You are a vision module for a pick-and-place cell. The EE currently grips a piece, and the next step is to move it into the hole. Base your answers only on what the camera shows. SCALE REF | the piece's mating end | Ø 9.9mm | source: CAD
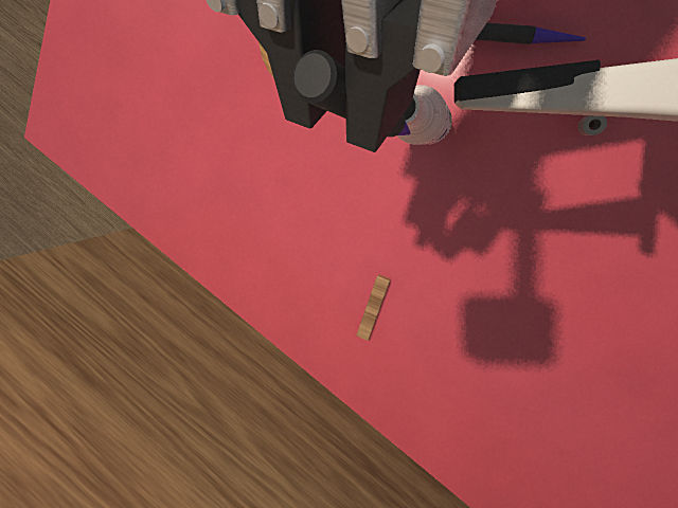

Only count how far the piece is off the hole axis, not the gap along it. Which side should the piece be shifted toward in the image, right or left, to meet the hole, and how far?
Left, 3.9 mm

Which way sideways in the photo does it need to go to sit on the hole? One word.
left

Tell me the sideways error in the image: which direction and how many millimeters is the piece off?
Right, 3.9 mm

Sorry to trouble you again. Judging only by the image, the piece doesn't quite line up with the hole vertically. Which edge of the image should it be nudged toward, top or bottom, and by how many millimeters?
Top, 12.0 mm

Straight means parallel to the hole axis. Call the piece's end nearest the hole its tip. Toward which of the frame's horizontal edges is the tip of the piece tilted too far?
Toward the bottom edge

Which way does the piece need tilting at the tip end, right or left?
Left

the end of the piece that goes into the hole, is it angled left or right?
right

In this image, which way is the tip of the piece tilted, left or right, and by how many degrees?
Right, 3 degrees
